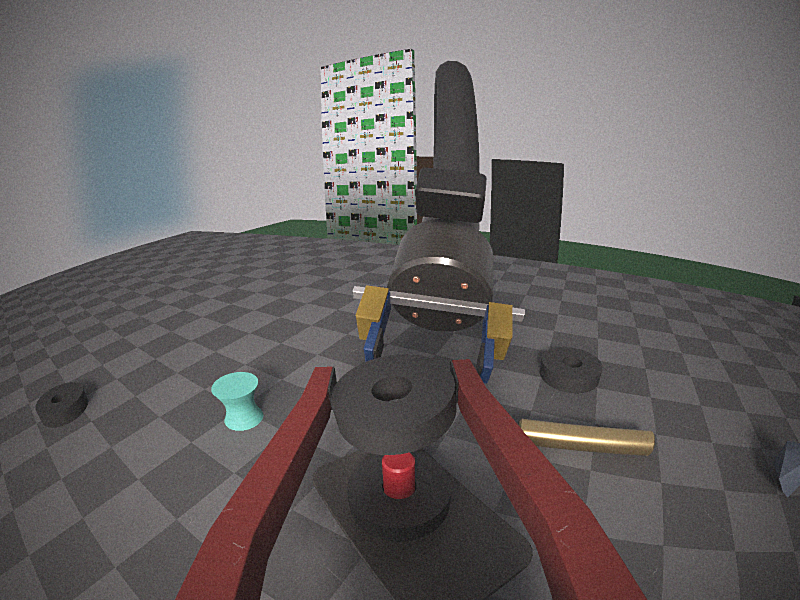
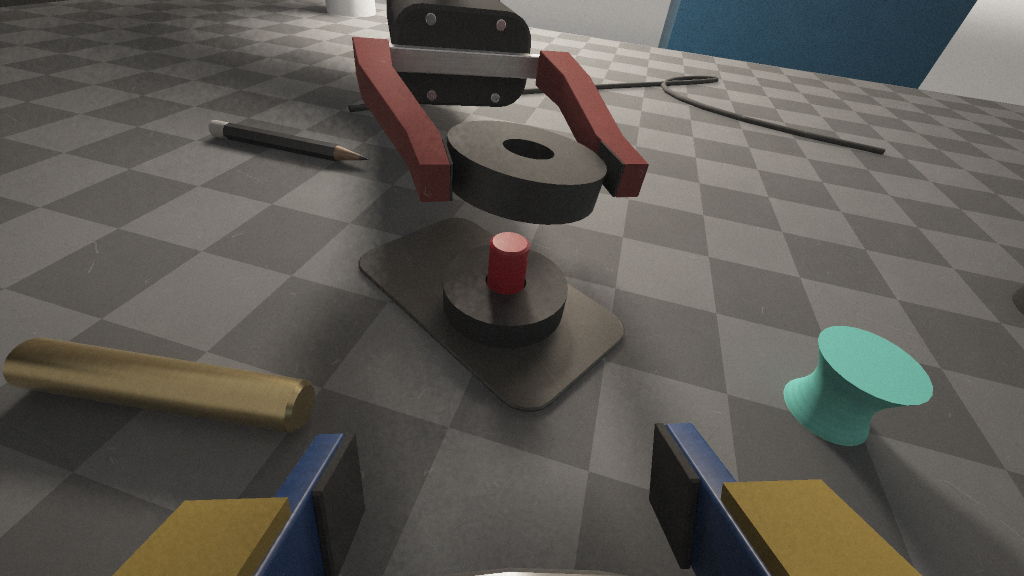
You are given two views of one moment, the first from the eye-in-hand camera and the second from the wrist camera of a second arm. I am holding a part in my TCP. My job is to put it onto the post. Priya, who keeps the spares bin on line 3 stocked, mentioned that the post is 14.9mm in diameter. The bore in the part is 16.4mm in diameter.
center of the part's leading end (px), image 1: (396, 411)
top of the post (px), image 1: (398, 459)
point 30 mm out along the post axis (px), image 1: (396, 407)
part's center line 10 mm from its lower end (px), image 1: (392, 393)
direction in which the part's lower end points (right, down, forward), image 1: [0.14, 0.91, 0.40]
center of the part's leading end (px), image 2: (520, 186)
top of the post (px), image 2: (510, 241)
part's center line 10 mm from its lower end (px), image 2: (526, 156)
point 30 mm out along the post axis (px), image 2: (518, 165)
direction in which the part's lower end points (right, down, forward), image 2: [-0.20, 0.78, 0.59]
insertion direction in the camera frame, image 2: [-0.09, 0.75, 0.65]
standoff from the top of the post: 24.8 mm
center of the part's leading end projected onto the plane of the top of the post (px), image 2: (513, 248)
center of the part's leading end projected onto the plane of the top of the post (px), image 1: (397, 453)

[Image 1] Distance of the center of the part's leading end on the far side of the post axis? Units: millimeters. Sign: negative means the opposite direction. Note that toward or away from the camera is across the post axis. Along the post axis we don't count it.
3.9

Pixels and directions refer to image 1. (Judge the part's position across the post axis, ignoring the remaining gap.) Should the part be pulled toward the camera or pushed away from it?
pulled

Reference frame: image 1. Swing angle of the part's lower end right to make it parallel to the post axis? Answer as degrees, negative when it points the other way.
-7

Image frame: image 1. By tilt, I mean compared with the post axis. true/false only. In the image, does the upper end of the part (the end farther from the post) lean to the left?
true

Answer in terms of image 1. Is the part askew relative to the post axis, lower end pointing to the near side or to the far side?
far side

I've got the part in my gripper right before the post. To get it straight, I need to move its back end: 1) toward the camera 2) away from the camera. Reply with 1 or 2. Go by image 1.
2

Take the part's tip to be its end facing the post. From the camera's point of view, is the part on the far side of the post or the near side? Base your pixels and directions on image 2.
The near side

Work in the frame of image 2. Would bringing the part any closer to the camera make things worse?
Yes

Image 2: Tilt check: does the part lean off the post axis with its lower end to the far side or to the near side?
near side

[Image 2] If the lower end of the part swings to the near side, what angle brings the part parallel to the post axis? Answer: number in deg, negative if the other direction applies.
-4
